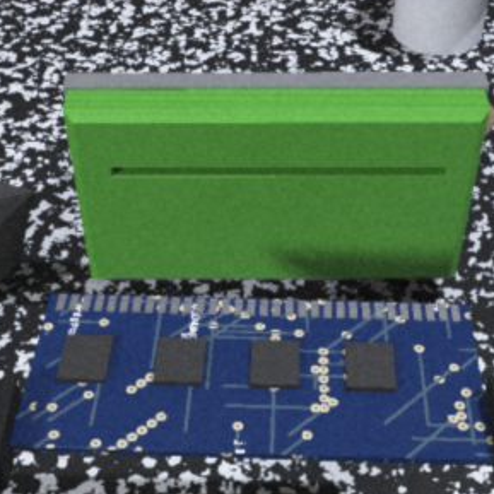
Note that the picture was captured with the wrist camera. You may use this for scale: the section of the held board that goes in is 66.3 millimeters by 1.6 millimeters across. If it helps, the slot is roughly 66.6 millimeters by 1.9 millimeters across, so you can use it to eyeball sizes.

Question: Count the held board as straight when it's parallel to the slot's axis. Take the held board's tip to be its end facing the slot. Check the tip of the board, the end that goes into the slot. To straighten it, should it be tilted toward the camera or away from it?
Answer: Toward the camera
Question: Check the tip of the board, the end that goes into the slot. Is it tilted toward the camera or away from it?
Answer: Away from it
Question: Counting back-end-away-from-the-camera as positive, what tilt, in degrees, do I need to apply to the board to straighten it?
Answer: 2 degrees
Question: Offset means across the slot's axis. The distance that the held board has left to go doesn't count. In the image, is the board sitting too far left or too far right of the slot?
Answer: Left
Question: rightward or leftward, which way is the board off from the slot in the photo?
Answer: leftward
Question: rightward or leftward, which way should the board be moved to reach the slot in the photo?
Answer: rightward
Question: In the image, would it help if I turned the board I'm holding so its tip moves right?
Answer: No
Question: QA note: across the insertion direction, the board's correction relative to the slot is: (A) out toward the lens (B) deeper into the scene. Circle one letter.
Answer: B
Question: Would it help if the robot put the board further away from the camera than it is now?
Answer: Yes
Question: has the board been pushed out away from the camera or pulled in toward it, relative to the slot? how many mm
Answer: pulled in toward the camera, 9 mm
